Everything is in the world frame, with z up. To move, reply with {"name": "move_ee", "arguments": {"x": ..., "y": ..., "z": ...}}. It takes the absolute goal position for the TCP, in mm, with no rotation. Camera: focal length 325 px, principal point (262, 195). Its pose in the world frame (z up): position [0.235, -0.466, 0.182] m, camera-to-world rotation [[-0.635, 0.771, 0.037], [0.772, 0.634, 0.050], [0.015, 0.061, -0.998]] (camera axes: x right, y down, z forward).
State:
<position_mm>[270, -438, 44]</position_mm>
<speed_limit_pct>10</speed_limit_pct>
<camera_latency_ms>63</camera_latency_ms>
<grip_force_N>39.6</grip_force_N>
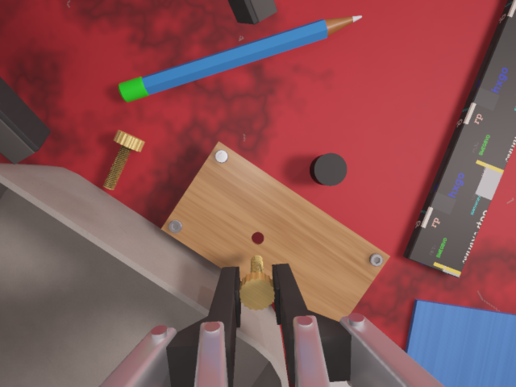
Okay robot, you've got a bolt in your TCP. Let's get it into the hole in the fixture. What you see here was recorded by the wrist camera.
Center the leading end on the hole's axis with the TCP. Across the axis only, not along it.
{"name": "move_ee", "arguments": {"x": 262, "y": -444, "z": 44}}
